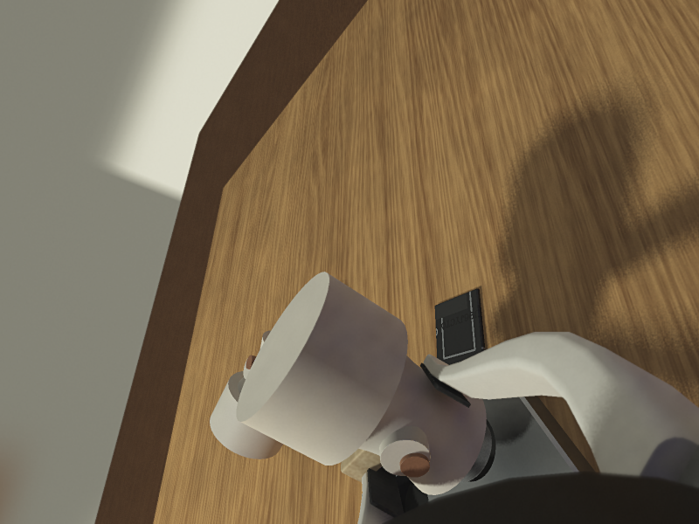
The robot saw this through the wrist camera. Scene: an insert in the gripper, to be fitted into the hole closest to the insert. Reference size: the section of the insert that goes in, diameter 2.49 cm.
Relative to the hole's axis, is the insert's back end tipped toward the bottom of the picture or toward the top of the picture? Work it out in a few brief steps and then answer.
Tip at (468, 450)
50 mm back along its center line: (364, 389)
If it were straight, that would be at (366, 433)
The difference has a component of 43.4 px toward the top of the picture
At about 3.07 px/mm, that's 43.4 / 3.07 = 14.1 mm
Its back end leans asin(14.1 / 50) = 16° that way, so its tip points toward the bottom of the picture
Answer: Up

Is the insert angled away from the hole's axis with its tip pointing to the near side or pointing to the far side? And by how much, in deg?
Near side, 10°

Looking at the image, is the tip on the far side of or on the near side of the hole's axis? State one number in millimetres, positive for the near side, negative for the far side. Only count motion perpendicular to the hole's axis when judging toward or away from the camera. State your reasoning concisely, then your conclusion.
Tip at (468, 450), hole at (467, 444)
Gap along the axis ≈ 12.8 mm
Pushed straight in, it lands at (490, 453)
Its miss has a component of 23.4 px to the near side
Scale that way ≈ 1.99 px/mm
Offset = 23.4 / 1.99 = 11.8 mm
Answer: +11.8
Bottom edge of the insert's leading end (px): (459, 481)
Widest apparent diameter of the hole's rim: 72 px
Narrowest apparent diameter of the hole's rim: 53 px
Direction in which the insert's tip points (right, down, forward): [0.81, 0.53, 0.25]
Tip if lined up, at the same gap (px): (446, 440)
